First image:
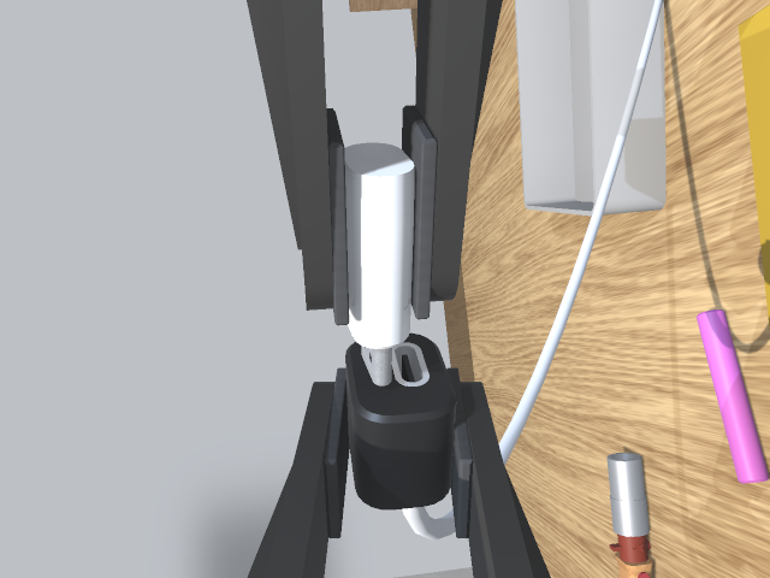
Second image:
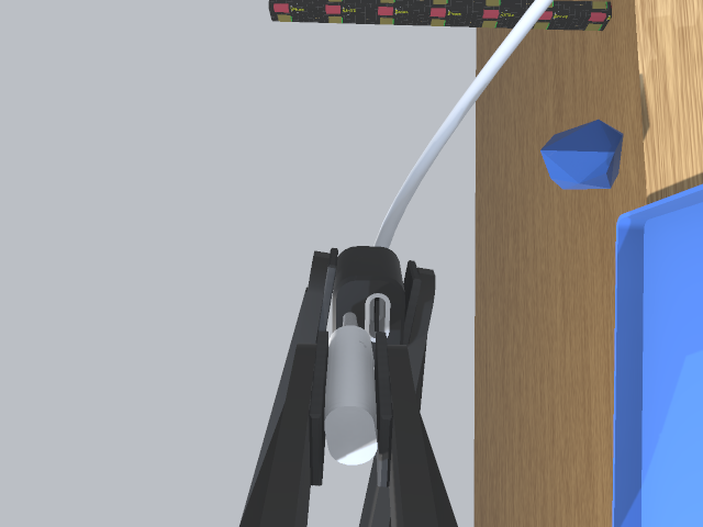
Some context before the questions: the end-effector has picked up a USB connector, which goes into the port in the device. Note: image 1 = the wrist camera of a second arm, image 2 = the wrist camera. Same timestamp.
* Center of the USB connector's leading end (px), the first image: (376, 368)
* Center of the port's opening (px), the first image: (408, 363)
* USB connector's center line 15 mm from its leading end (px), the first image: (376, 272)
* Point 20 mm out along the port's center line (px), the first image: (411, 233)
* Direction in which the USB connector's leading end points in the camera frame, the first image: [-0.01, 0.85, 0.52]
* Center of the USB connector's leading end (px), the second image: (351, 330)
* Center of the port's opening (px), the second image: (377, 318)
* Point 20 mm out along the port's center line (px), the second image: (381, 376)
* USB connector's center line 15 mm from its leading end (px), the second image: (351, 377)
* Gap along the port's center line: 1 mm
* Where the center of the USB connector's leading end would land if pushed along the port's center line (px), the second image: (351, 327)
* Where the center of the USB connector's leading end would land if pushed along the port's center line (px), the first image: (376, 375)
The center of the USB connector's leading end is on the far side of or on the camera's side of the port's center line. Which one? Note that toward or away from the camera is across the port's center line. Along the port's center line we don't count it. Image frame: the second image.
Far side
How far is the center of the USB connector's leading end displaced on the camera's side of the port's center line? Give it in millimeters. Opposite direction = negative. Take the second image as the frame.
-2
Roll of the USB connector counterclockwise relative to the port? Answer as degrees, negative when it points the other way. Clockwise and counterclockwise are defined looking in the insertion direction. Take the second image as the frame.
8
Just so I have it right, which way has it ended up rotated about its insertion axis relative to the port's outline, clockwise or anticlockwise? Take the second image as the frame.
Anticlockwise
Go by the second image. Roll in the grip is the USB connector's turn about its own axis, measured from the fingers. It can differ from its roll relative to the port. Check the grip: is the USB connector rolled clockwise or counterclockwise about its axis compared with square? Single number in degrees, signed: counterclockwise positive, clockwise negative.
8
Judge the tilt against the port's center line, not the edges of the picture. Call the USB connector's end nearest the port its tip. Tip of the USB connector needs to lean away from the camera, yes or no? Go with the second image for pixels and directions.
Yes
